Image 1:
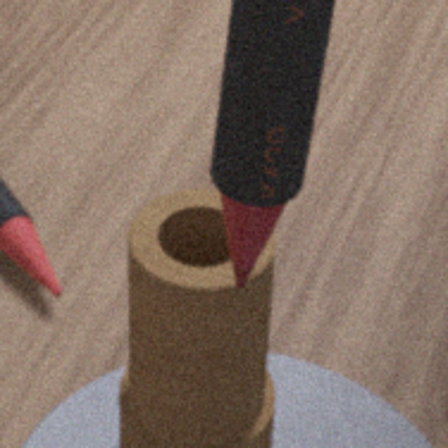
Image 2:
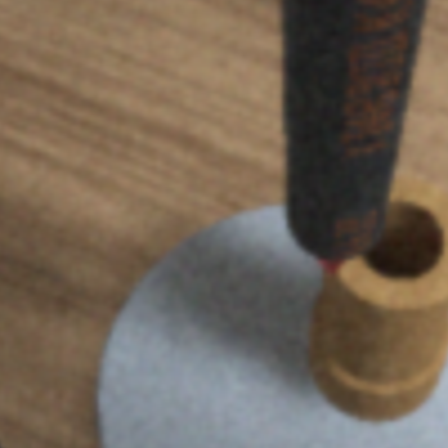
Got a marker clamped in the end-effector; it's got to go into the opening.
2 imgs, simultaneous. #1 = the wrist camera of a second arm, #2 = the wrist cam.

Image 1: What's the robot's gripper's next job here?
Tilt the marker's upper end 4 deg left, pivoting on its lower end. Move the marker 6.9 mm left and 11.5 mm away from the camera. Then guide it straight in.
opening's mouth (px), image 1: (201, 236)
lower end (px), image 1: (240, 284)
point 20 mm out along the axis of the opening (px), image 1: (204, 147)
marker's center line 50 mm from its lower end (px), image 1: (277, 42)
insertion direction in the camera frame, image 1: [0.00, 0.81, 0.58]
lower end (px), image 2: (330, 270)
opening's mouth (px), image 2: (400, 239)
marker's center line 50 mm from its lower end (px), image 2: (342, 135)
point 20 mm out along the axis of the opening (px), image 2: (411, 184)
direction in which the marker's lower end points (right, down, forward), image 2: [-0.10, 0.35, 0.93]
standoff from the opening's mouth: 0.2 mm
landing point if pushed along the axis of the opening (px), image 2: (330, 271)
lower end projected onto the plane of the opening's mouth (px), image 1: (240, 285)

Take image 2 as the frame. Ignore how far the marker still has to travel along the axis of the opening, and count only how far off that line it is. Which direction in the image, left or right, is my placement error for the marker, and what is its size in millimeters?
Left, 11.0 mm

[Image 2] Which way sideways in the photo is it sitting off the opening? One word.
left

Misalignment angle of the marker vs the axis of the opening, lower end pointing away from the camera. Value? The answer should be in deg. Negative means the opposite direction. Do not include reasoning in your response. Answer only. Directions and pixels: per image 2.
4

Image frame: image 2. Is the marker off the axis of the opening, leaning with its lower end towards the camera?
no
